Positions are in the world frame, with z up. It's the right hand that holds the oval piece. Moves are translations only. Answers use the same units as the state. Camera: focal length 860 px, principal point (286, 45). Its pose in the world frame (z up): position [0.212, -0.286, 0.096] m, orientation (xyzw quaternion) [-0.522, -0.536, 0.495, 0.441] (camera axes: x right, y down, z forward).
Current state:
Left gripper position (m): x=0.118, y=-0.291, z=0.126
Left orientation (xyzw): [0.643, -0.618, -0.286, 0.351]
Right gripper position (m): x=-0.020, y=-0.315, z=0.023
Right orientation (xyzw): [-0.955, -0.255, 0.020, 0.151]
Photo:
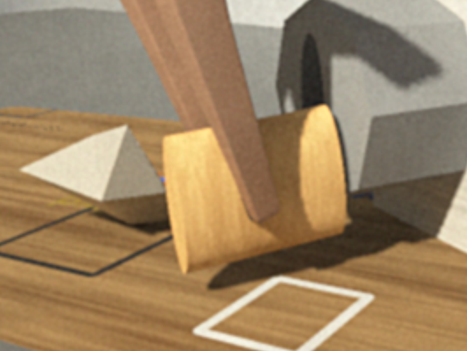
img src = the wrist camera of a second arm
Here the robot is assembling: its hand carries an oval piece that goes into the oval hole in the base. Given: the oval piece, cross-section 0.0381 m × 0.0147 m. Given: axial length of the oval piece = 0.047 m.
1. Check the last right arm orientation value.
[-0.955, -0.255, 0.020, 0.151]
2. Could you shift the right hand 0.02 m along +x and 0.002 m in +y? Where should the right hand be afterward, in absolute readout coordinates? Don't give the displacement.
x=0.000, y=-0.313, z=0.023
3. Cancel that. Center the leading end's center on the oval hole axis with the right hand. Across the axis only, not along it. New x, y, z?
x=-0.034, y=-0.323, z=0.042
